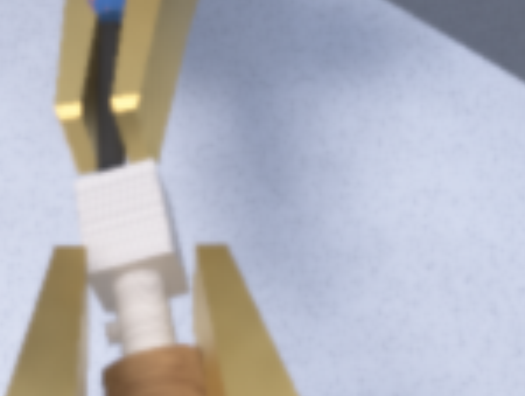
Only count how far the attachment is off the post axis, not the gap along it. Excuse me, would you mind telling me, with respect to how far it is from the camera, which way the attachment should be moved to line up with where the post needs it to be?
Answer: Farther from the camera
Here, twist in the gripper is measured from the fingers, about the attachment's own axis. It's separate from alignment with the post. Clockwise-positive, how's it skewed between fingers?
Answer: -15°
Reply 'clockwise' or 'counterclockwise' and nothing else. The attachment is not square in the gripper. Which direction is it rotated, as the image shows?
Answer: counterclockwise
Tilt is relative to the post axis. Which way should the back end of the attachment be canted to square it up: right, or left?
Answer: It should be canted left.
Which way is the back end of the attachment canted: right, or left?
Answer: It's canted right.
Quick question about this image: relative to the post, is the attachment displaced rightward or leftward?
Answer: It's displaced rightward.
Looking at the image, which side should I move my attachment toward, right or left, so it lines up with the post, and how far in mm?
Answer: Left, 2.2 mm
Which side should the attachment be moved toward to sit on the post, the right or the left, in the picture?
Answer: left
